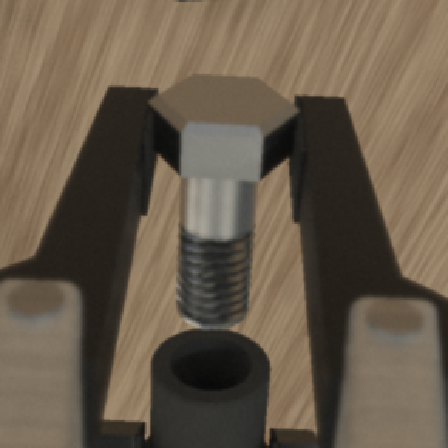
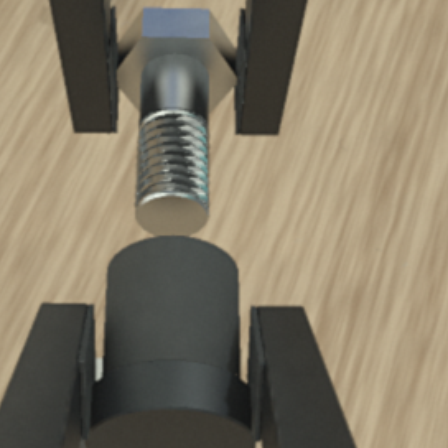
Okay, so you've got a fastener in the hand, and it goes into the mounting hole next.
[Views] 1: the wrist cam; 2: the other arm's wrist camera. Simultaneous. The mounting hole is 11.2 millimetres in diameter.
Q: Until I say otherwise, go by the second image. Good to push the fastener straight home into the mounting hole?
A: Yes. It's lined up and straight, so push it straight in.
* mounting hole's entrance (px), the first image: [210, 363]
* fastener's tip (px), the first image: [212, 308]
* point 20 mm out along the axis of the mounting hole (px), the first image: [217, 240]
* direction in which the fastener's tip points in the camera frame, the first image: [-0.05, 0.87, 0.49]
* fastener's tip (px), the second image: [171, 217]
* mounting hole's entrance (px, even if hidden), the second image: [172, 273]
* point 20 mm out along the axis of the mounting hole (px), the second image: [174, 149]
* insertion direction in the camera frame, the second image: [-0.01, 0.88, -0.48]
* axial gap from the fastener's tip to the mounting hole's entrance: 9 mm
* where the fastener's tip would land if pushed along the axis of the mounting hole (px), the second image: [171, 275]
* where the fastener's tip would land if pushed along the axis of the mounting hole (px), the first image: [209, 360]
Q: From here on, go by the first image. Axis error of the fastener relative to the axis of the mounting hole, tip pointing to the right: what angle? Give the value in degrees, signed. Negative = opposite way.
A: 0
